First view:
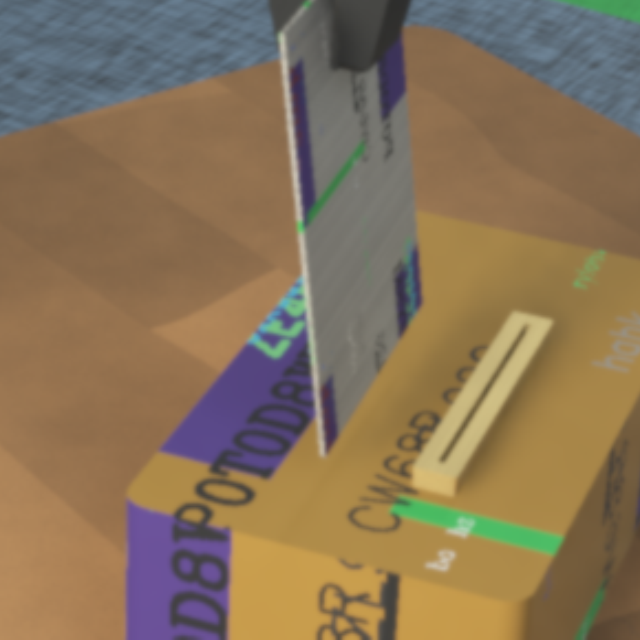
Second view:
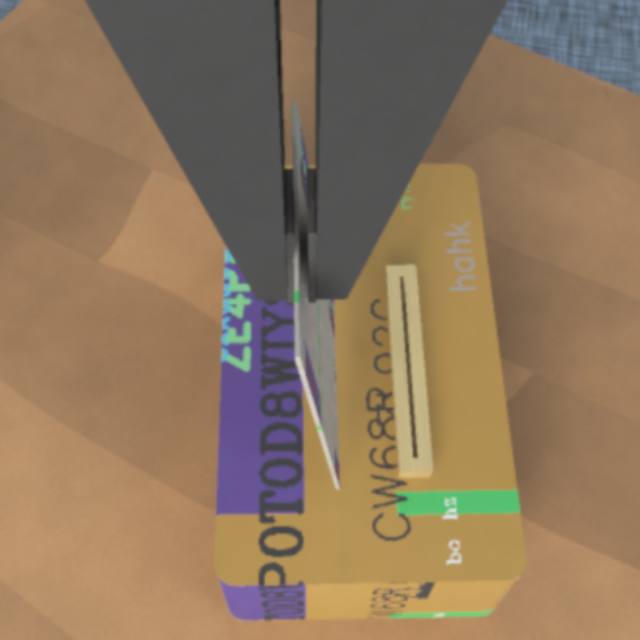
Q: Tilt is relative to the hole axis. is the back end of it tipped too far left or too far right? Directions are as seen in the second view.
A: left

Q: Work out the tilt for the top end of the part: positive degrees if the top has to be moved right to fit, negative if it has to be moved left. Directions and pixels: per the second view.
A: +5°

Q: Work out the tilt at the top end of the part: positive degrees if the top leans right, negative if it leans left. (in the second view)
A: -5°

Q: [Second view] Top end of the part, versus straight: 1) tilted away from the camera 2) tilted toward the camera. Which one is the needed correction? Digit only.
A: 1

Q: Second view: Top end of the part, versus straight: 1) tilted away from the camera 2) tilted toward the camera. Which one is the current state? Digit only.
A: 2

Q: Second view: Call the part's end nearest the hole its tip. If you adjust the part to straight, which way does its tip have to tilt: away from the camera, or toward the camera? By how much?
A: Toward the camera, 5 degrees

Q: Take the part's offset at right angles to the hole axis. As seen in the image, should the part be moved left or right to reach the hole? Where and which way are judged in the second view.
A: Right

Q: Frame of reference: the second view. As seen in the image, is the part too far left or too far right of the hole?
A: Too far left

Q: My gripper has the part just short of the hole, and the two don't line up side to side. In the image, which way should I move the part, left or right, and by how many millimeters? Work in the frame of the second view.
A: Right, 18.4 mm

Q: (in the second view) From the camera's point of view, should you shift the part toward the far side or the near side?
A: The far side

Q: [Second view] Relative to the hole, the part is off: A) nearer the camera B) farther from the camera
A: A

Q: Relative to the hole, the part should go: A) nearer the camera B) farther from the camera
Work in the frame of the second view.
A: B
